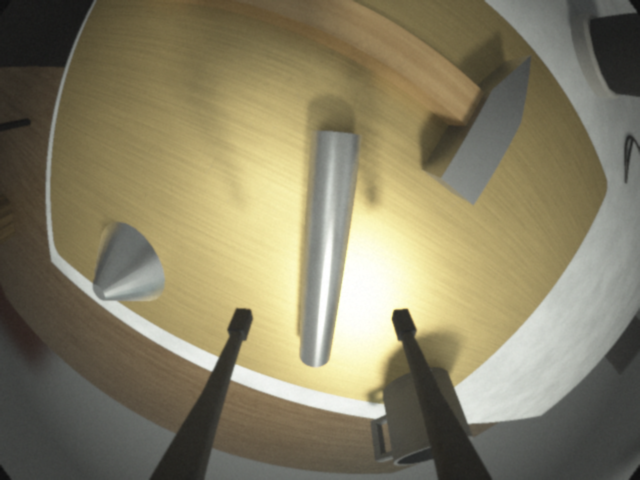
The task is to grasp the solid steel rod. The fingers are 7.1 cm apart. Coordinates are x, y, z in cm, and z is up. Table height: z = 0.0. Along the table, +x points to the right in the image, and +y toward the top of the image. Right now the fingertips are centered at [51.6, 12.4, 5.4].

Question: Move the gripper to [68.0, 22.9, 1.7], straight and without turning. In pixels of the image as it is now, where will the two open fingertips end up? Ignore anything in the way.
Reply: [523, 126] and [575, 147]

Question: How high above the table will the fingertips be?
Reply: 1.7 cm

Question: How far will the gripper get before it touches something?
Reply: About 14.2 cm

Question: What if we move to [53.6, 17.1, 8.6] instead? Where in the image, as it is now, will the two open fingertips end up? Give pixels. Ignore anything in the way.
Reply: [267, 270] and [487, 266]

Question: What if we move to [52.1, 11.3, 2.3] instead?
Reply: [273, 295] and [384, 294]

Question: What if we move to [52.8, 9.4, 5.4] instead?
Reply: [280, 351] and [400, 349]

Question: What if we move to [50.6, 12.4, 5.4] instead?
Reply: [233, 312] and [371, 315]

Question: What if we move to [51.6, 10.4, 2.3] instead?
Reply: [268, 305] and [375, 305]

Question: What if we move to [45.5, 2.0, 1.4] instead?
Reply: [219, 360] and [293, 367]

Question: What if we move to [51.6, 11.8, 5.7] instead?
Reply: [252, 325] and [391, 326]
